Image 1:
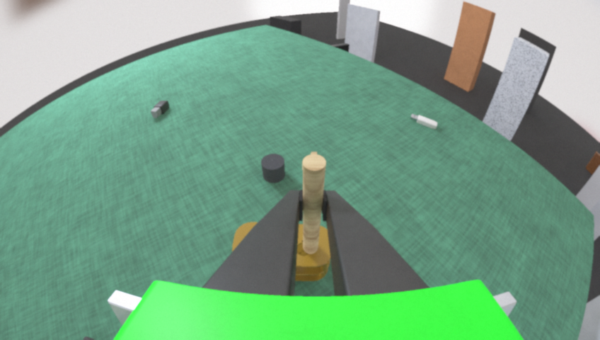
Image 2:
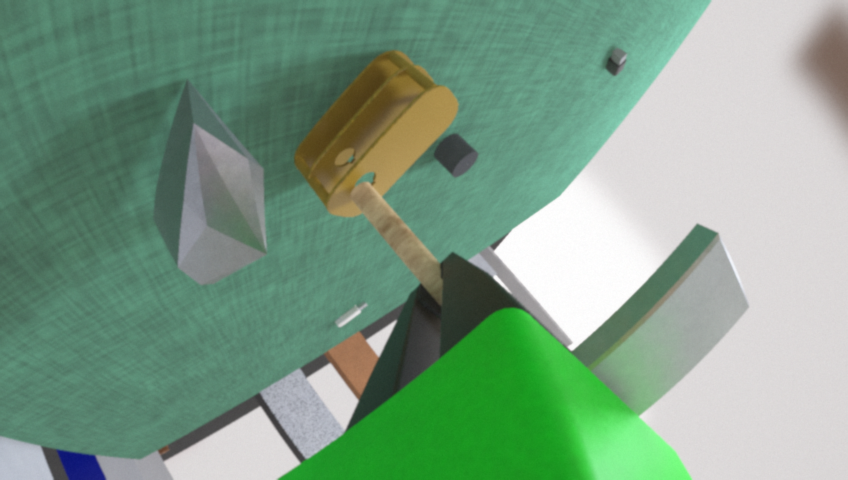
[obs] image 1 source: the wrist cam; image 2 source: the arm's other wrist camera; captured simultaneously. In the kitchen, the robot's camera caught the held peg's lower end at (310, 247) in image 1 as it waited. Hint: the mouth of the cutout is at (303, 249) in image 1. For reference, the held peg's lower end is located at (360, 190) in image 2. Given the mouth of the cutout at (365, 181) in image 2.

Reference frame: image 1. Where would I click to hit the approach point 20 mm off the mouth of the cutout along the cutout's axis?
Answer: (304, 236)
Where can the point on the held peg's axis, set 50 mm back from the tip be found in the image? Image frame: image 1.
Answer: (312, 211)
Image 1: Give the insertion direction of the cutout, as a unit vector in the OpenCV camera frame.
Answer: [-0.01, 0.71, 0.71]
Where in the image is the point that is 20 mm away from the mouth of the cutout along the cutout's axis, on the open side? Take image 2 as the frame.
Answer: (391, 211)
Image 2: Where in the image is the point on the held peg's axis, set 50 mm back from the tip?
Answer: (428, 270)
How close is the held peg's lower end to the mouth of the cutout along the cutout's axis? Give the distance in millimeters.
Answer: 0 mm
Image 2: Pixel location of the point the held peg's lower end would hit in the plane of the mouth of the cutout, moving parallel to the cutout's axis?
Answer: (359, 190)
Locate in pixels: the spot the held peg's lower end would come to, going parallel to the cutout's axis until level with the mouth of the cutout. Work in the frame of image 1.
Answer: (310, 247)
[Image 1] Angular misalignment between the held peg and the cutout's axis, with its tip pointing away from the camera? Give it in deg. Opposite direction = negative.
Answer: 1
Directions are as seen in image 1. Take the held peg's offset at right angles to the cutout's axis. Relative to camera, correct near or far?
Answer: Near
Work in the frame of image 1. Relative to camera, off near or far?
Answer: Far
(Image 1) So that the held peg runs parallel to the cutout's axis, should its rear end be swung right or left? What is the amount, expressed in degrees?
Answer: right, 1°
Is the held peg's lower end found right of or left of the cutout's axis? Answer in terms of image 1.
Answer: right
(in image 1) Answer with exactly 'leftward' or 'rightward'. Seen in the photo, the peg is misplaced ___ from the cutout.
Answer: rightward
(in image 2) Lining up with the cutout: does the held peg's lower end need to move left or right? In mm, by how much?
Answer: right, 5 mm
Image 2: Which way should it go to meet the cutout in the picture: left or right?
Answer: Right
